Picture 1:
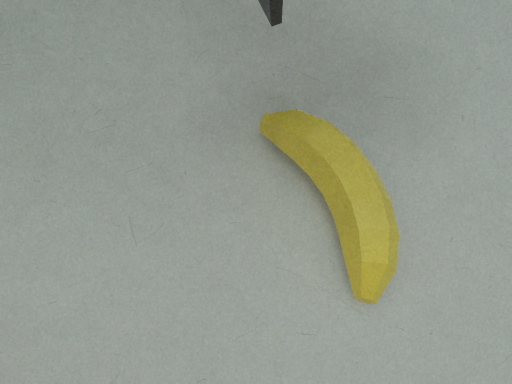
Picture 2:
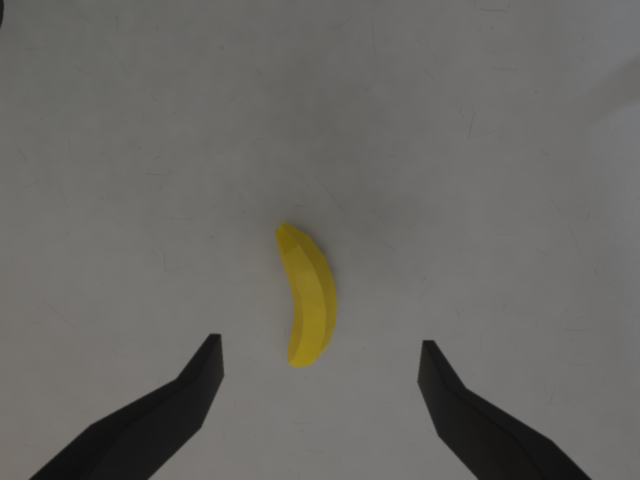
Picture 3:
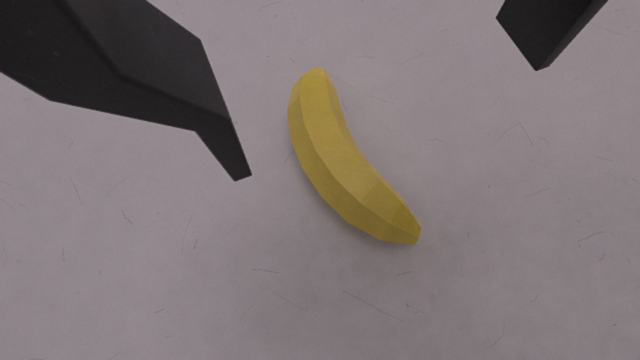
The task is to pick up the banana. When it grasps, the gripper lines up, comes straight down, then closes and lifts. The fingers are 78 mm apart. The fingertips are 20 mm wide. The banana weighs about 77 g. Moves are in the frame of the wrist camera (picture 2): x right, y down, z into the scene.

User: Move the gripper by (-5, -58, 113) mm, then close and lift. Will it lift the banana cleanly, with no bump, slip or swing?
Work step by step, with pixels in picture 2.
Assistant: Open fingertips: (261, 224) and (365, 227)
Their height above the table: 17 mm
Way in: clear.
The fingers overlap it by 3 mm from their tips.
They meet a corner or a slope.
That's too steep for friction to hold.
Answer: No.
